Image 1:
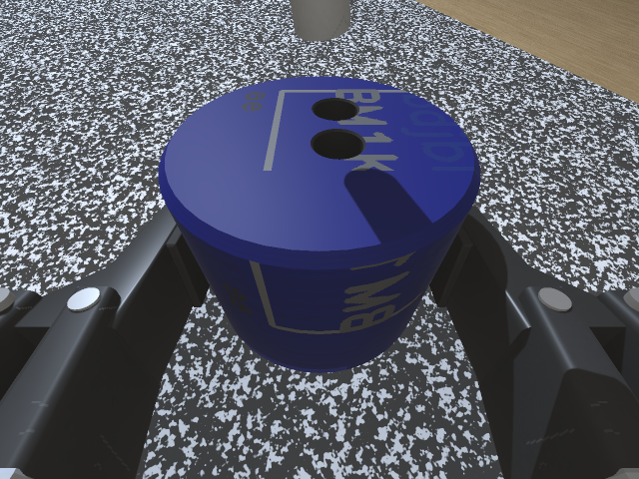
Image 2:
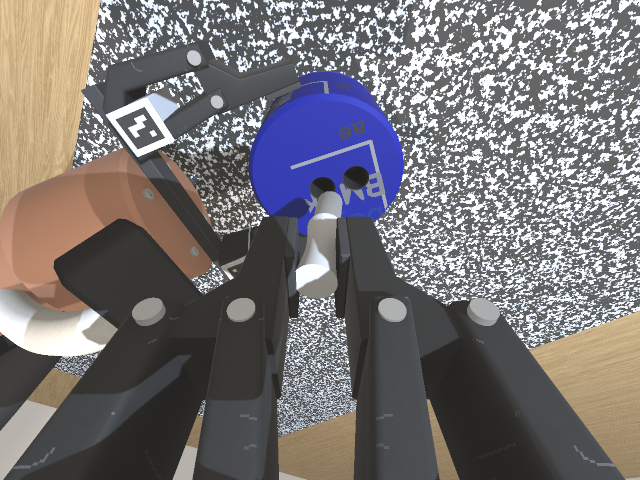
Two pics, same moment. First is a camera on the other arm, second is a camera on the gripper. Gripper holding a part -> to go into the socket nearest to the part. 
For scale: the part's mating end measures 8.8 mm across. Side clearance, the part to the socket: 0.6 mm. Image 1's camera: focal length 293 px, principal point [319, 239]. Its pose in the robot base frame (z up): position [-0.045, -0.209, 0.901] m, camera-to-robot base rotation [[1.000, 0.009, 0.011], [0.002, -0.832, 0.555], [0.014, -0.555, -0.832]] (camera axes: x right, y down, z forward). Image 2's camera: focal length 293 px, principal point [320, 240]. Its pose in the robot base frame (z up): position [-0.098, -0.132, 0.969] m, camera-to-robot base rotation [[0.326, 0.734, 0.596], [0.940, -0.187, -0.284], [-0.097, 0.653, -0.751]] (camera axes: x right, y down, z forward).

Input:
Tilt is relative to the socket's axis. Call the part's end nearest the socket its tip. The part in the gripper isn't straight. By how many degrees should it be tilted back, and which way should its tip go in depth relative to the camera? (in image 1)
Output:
5°, tip toward the camera

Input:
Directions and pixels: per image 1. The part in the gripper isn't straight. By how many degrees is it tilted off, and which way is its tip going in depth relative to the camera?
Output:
5°, tip away from the camera

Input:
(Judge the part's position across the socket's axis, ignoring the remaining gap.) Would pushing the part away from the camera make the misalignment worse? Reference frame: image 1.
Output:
Yes

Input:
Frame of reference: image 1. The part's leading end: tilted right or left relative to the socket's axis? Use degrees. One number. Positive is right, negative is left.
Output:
6

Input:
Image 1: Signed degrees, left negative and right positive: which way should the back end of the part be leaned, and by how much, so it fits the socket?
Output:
+6°
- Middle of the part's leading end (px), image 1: [322, 29]
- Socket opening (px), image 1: [338, 143]
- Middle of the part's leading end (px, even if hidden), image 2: [330, 202]
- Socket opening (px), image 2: [322, 188]
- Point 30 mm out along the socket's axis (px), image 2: [323, 232]
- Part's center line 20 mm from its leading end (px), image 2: [324, 231]
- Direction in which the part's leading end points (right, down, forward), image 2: [0.11, -0.55, 0.83]
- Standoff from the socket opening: 18 mm
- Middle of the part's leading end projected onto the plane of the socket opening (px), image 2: [328, 179]
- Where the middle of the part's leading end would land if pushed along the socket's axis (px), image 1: [321, 132]

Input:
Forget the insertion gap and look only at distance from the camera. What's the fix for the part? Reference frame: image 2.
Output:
Move it away from the camera.

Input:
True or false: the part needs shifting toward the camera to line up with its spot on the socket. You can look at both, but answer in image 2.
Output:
False
